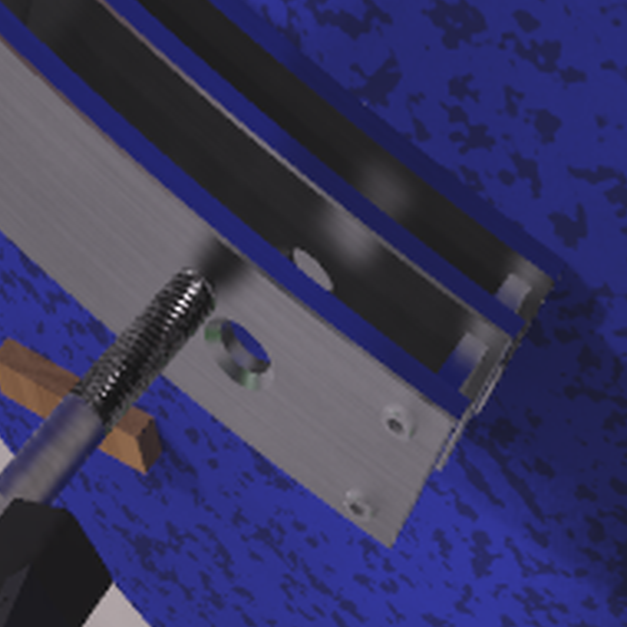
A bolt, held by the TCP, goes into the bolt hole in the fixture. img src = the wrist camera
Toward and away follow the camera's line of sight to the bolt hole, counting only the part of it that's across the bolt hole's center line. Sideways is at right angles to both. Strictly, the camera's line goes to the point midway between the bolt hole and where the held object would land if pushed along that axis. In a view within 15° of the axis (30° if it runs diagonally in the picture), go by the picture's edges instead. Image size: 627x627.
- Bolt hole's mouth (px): (238, 354)
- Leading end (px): (197, 290)
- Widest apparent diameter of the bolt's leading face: 53 px
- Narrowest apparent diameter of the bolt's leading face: 28 px
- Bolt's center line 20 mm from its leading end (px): (91, 410)
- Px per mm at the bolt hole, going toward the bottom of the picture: 8.9
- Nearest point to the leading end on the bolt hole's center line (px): (231, 363)
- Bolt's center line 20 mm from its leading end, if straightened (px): (91, 410)
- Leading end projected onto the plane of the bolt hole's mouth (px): (205, 282)

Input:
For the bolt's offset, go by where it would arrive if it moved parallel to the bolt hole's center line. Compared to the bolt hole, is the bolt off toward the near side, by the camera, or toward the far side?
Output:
Toward the near side, 5.1 mm.
